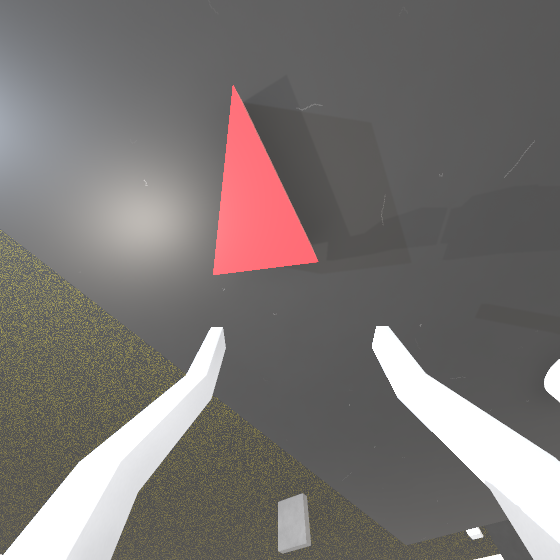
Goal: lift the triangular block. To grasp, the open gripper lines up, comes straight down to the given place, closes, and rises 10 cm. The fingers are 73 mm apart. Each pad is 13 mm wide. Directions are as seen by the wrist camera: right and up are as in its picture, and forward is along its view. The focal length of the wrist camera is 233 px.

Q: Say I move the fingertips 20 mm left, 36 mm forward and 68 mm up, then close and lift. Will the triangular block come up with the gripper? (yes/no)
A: yes

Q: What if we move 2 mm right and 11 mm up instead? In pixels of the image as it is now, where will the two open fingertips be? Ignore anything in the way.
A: (227, 315) and (377, 314)

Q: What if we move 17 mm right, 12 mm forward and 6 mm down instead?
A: (261, 343) and (396, 342)

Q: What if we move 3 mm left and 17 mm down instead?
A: (218, 372) and (368, 371)

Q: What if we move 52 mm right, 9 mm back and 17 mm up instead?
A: (336, 305) and (499, 304)

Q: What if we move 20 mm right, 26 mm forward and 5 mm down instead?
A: (268, 334) and (389, 333)

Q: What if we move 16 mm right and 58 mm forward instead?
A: (264, 318) and (363, 317)

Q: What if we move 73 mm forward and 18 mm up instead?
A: (246, 292) and (337, 292)

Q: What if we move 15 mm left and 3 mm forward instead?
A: (195, 336) and (340, 335)
